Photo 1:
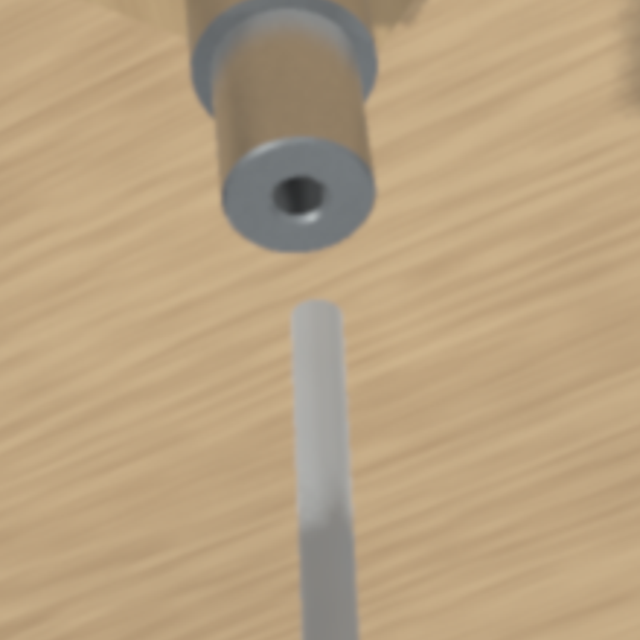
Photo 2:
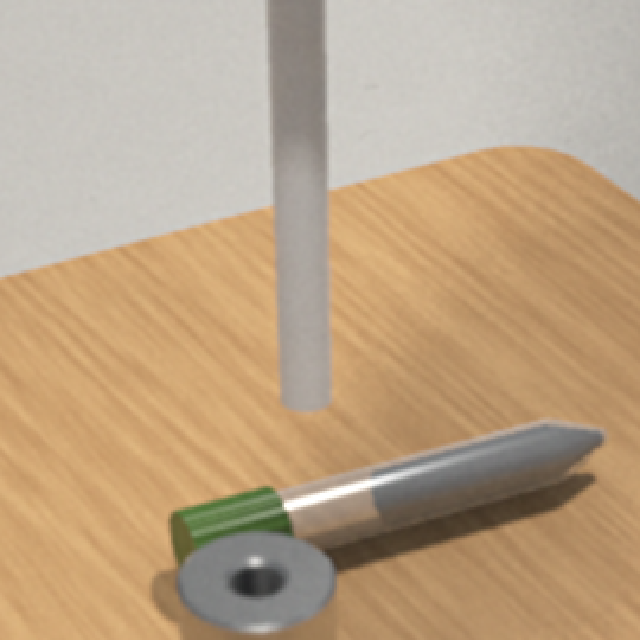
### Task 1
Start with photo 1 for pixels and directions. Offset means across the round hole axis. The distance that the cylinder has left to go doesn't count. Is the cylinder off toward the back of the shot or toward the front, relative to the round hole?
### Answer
Toward the front

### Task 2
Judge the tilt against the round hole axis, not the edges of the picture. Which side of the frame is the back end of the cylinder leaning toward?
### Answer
Left
